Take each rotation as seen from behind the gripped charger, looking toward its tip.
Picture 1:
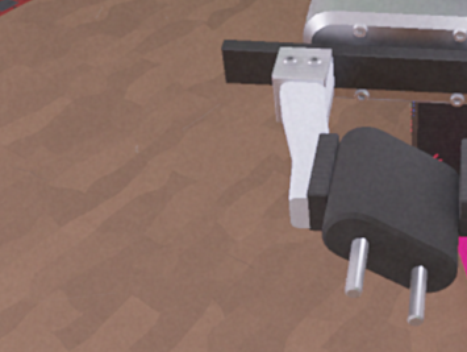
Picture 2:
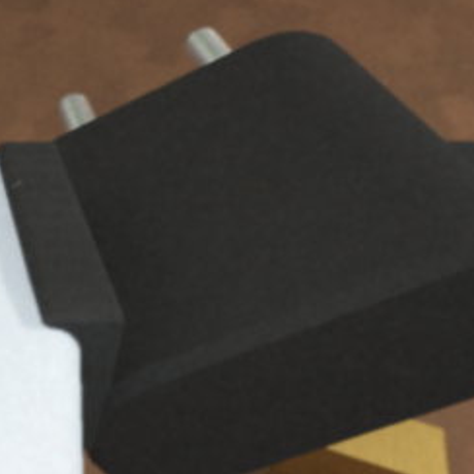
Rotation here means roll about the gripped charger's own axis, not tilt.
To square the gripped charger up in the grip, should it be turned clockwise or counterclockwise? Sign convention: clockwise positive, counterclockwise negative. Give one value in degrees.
+31
